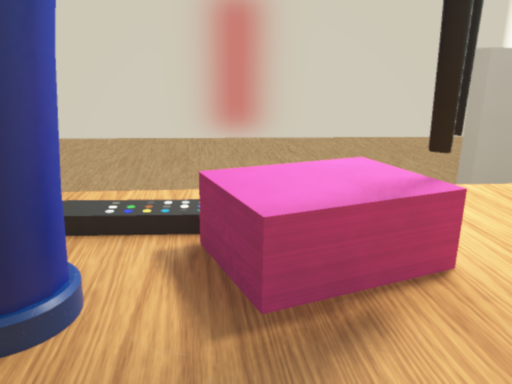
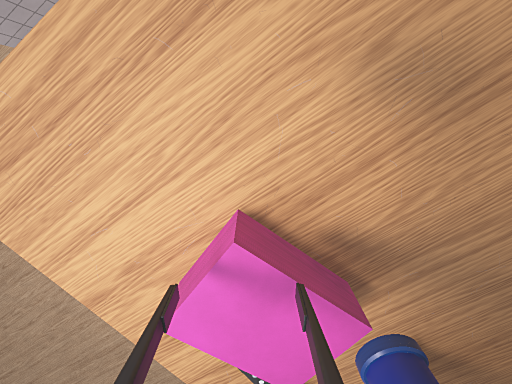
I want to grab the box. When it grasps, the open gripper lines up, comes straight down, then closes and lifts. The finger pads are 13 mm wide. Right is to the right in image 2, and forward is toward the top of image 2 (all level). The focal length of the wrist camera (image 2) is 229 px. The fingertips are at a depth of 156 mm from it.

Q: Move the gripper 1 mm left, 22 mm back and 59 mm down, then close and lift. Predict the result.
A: A finger hits the box on the way in.

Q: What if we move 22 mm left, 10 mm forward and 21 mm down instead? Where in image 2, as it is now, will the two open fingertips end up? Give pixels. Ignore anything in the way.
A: (156, 258) and (262, 258)

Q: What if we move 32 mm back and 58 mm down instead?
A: (200, 271) and (282, 271)

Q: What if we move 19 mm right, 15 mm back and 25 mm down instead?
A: (214, 281) and (313, 280)

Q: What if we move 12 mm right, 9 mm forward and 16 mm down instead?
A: (201, 264) and (309, 263)
